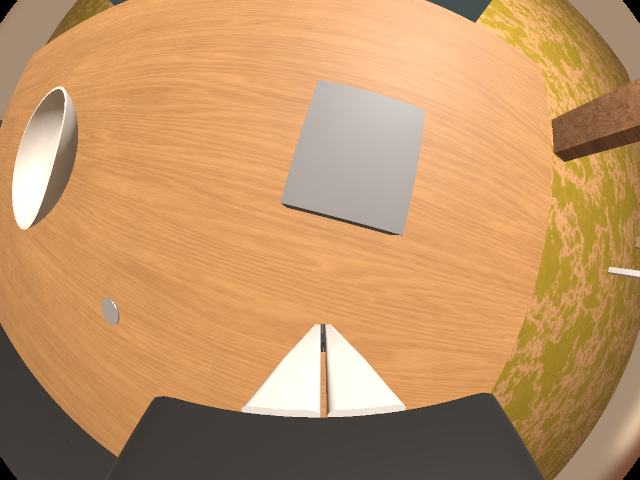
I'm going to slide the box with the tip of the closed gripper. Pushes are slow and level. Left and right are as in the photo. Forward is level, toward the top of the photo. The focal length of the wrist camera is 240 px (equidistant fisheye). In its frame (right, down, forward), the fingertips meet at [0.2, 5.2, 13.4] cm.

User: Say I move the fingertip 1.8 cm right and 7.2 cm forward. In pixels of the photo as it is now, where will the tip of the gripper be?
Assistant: [355, 204]

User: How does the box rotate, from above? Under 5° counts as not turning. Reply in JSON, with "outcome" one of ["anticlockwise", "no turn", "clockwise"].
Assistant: {"outcome": "no turn"}
